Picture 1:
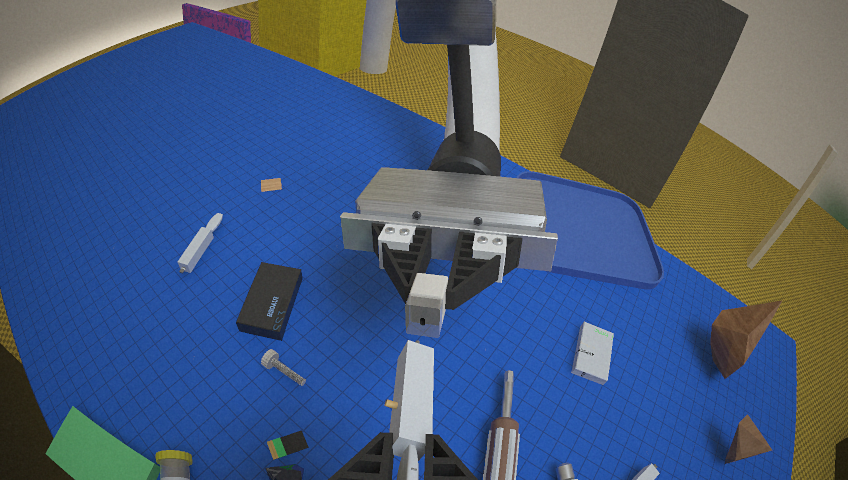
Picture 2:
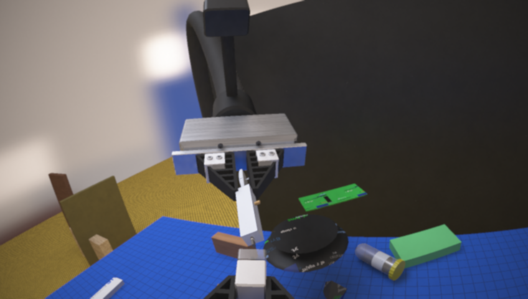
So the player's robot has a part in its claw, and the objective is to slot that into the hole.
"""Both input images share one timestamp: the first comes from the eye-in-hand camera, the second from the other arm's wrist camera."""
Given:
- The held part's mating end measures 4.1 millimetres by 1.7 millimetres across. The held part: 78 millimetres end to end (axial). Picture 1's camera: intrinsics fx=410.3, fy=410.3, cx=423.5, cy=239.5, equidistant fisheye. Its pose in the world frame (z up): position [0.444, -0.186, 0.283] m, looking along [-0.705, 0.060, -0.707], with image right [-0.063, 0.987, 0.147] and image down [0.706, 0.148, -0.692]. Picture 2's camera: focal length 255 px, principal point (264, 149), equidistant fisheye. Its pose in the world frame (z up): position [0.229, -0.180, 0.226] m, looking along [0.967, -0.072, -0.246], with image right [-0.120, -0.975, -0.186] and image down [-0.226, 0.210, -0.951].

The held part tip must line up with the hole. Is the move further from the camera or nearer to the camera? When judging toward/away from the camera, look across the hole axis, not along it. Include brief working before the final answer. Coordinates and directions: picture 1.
Picture 1: tip at (416, 343), hole at (422, 321)
Picture 2: tip at (253, 245), hole at (252, 259)
Let g be the gap along the axis, d the offset away from picture 1's camera, and s the offset to the right in picture 1
s ≈ 0.2 mm
In picture 1 it looks 9.4 mm out along the axis: 0.7 g + 0.72 d = 9.4
In picture 2 it looks 8.1 mm out along the axis: 0.78 g - 0.6 d - 0.17 s = 8.1
Solving: g = 11.7 mm, d = 1.7 mm
So: Nearer

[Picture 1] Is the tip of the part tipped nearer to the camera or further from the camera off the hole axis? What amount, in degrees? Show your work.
If it were straight, the part would be seen about 48° from end-on
It's seen about 42° from end-on
Its tail end leans 48 - 42 = 6° nearer to the camera, so its tip points further from the camera
So: 6° further

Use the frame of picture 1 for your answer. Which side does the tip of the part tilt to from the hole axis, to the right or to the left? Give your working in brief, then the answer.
Tip at (416, 343)
50 mm back along its center line: (409, 444)
If it were straight, that would be at (385, 446)
The difference has a component of 22.1 px to the right
At about 3.06 px/mm, that's 22.1 / 3.06 = 7.2 mm
Its tail end leans asin(7.2 / 50) = 8° that way, so its tip points to the left
So: Left
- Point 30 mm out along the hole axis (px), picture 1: (406, 374)
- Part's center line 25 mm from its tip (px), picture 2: (249, 217)
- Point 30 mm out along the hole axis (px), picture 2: (254, 223)
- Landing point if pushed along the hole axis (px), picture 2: (253, 260)
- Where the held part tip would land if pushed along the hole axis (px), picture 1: (422, 324)

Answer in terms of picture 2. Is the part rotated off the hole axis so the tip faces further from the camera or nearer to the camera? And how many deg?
3° further

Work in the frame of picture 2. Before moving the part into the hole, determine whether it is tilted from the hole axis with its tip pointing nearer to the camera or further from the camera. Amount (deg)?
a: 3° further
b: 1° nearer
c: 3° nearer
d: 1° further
a
